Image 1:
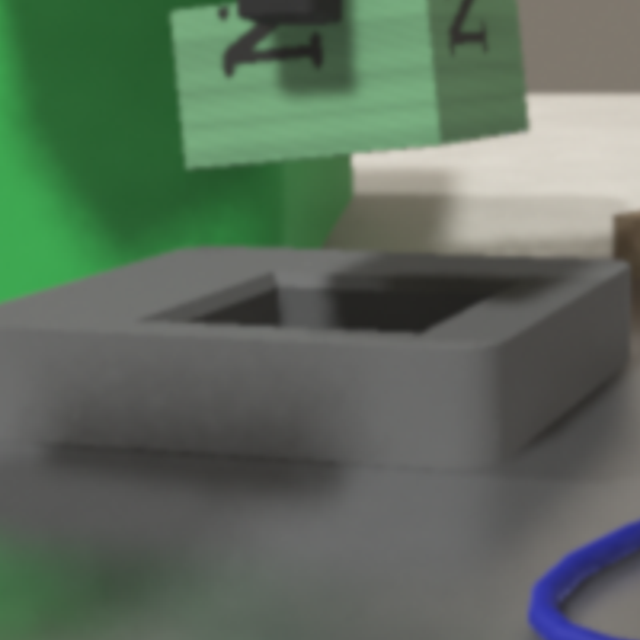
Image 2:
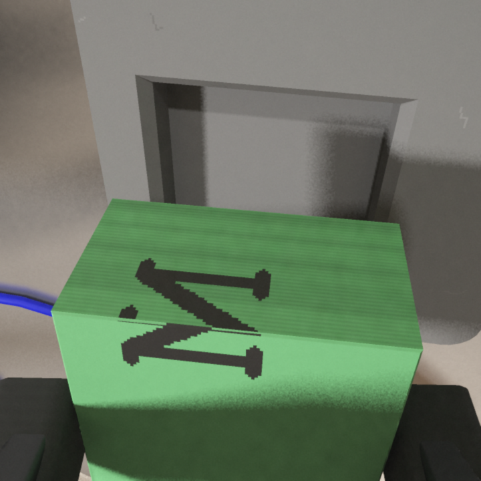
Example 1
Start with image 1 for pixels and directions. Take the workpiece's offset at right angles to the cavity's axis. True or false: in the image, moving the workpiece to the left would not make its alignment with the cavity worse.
True
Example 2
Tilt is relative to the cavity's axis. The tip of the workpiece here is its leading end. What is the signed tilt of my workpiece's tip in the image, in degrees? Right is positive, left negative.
4.5°
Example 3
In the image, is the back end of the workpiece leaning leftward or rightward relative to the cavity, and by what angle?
Leftward, 4.5°
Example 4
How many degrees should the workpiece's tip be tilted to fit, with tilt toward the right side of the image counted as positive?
-4.5°
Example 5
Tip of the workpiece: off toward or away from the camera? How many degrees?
Toward, 4.2°
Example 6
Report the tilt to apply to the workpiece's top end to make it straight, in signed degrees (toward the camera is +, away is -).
+4.2°
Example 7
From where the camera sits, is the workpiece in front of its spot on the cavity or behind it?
in front
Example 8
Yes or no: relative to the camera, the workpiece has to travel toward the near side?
No
